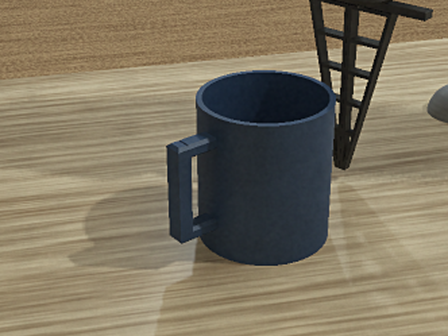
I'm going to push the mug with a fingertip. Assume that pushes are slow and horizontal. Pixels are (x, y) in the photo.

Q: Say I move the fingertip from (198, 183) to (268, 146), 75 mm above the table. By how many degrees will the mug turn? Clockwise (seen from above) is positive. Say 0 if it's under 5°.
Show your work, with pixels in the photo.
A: In the photo, it goes mostly right.
The center of mass is at (256, 178). Projected to the push's height, it's at (257, 129).
The push's line passes below the center of mass.
Pushing right, below the center of mass, turns it counterclockwise.
Answer: -12
